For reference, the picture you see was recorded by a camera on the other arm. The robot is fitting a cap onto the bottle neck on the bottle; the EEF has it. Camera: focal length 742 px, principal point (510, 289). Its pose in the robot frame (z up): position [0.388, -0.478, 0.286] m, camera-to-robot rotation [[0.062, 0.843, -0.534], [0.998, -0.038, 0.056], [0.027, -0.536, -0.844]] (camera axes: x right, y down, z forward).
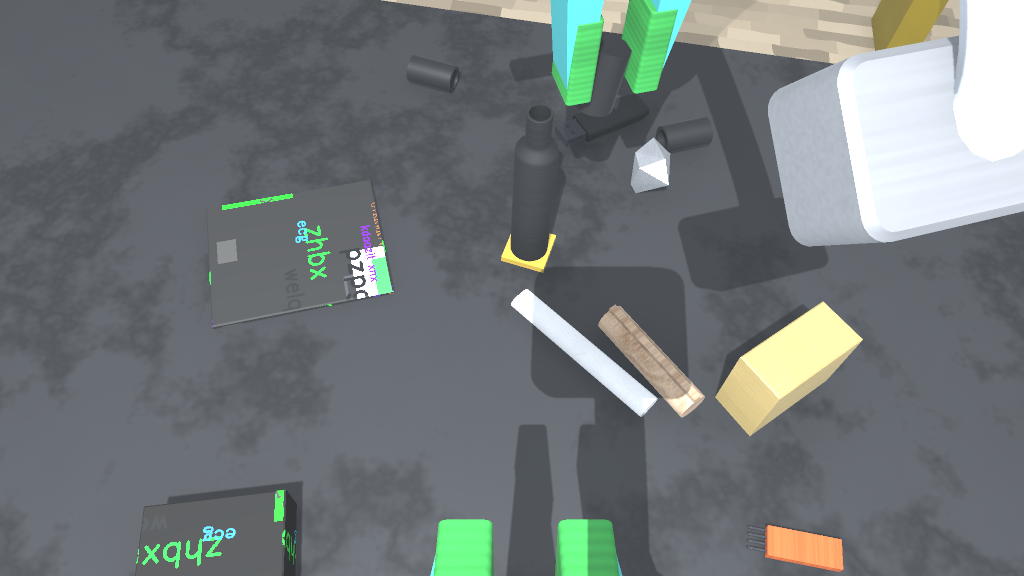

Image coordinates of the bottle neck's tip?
(540, 112)

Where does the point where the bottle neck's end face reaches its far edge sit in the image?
(541, 103)

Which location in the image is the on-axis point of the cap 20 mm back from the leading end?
(607, 58)

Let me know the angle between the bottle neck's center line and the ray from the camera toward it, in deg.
46°

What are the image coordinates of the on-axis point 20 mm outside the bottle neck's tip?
(543, 70)

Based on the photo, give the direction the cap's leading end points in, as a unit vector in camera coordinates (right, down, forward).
[-0.18, 0.66, 0.73]

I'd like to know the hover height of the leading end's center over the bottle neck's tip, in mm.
2.8 mm

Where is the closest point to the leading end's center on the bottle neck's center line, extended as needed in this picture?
(540, 107)

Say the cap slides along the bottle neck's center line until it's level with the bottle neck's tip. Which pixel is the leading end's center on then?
(592, 111)

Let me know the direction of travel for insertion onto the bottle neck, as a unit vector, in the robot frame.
[0.00, 0.00, -1.00]

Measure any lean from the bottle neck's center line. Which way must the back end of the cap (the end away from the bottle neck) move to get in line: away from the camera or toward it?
Toward it

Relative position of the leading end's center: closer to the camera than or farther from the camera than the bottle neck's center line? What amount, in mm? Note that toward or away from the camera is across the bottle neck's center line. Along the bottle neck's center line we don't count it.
Farther, 3.7 mm

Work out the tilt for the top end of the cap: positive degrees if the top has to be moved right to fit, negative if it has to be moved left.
-8°

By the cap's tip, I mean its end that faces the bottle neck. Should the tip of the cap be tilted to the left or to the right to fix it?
The tip should be tilted to the right.

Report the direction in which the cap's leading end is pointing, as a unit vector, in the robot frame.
[0.16, -0.17, -0.97]

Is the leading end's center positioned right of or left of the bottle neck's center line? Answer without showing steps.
Right

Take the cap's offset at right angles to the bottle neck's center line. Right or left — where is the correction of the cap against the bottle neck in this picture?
Left

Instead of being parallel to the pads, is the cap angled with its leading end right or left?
Left

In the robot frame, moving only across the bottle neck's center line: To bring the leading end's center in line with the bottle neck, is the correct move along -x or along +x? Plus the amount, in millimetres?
0.0 mm

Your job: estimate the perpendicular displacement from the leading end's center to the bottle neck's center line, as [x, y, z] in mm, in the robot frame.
[0.0, -19.6, 0.0]
